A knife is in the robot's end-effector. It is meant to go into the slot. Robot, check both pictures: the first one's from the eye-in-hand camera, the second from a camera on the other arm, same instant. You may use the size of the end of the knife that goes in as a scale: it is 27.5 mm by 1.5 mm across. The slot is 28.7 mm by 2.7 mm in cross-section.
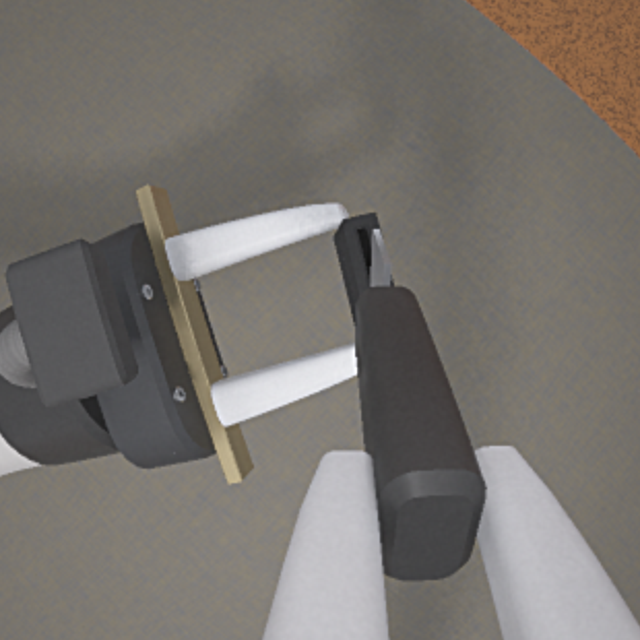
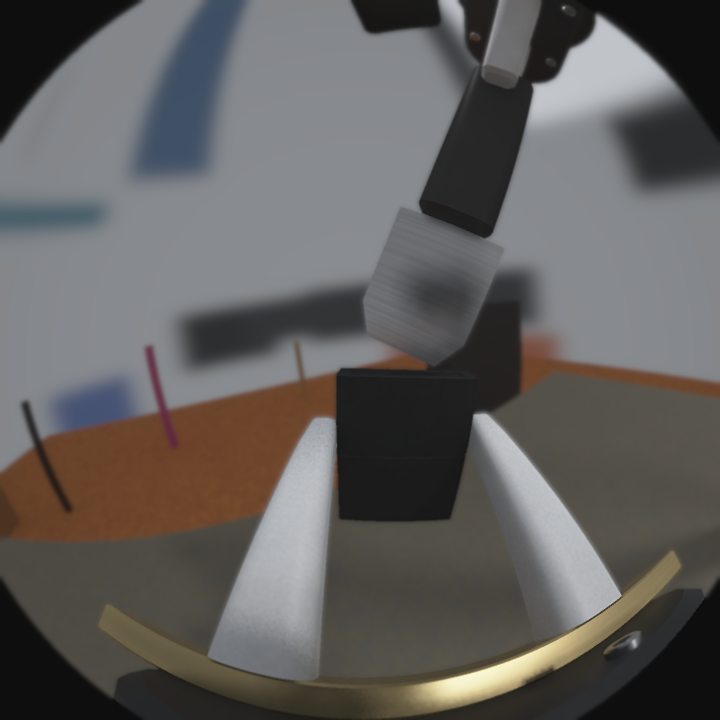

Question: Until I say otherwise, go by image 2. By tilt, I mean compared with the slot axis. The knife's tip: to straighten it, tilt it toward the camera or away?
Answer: Toward, by 5°.
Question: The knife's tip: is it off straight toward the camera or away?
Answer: Away, by 5°.
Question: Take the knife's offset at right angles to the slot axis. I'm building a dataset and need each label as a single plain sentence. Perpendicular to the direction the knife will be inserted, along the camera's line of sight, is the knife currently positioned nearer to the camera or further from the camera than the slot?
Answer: It is positioned nearer to the camera.
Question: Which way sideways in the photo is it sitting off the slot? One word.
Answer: left
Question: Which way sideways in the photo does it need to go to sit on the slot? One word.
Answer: right
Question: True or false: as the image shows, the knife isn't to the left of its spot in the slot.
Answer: False
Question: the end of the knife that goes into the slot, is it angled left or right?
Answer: left
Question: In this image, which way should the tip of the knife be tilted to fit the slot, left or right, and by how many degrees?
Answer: Right, 21 degrees
